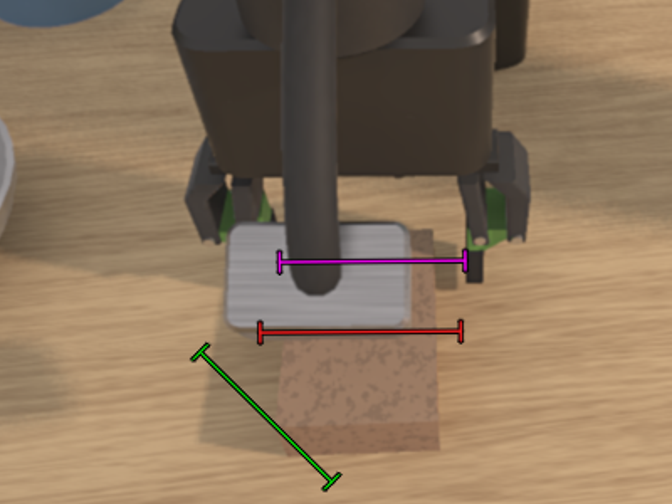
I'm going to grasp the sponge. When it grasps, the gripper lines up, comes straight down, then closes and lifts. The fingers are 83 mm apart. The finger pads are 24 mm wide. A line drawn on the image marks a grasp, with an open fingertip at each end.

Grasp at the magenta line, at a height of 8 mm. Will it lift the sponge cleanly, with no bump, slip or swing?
Yes
